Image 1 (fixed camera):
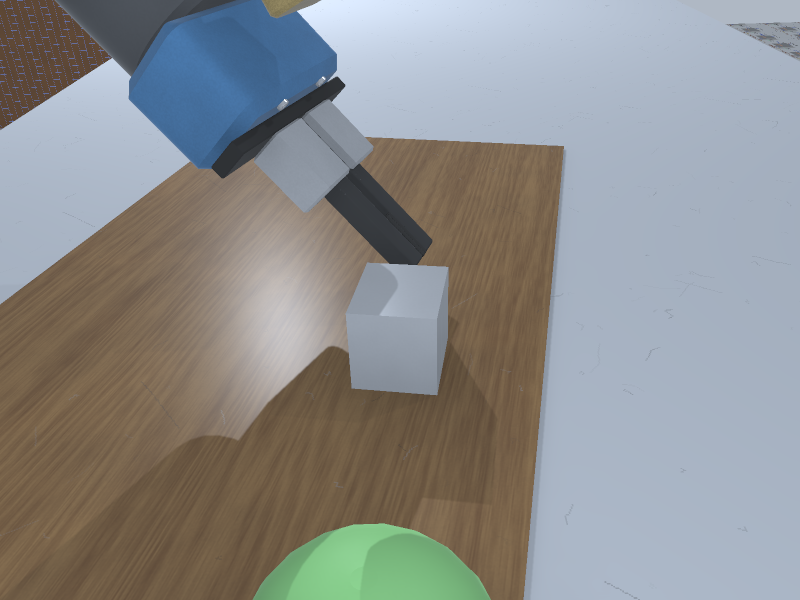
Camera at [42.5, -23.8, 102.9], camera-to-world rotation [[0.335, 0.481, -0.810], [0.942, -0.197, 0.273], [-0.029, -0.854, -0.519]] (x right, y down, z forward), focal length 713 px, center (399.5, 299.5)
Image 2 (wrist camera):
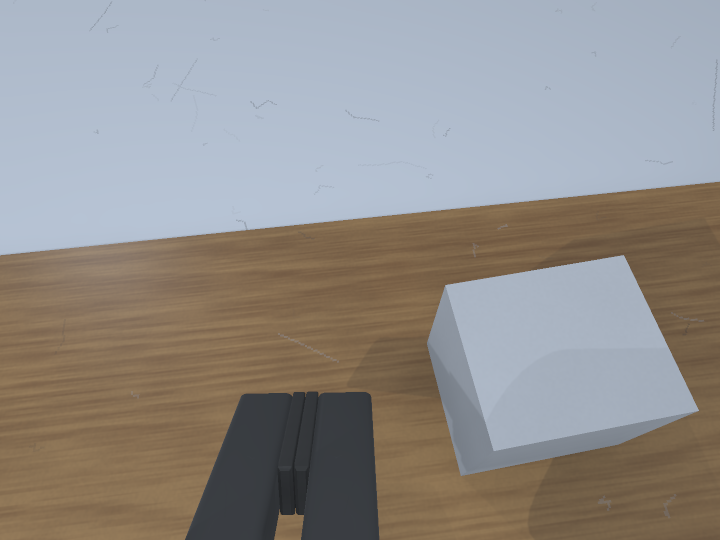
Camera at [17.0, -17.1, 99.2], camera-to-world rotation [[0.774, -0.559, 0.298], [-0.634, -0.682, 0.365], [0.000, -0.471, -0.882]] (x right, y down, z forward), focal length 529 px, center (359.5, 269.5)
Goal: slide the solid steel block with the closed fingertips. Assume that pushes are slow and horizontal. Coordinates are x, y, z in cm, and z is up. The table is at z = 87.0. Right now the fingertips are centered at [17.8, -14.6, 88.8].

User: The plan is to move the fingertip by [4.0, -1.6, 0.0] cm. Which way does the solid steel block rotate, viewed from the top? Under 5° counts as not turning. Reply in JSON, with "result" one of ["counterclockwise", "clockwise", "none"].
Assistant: {"result": "clockwise"}

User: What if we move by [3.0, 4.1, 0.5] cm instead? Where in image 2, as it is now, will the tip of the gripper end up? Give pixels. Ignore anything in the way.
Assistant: [302, 183]

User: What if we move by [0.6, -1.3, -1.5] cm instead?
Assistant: [372, 455]
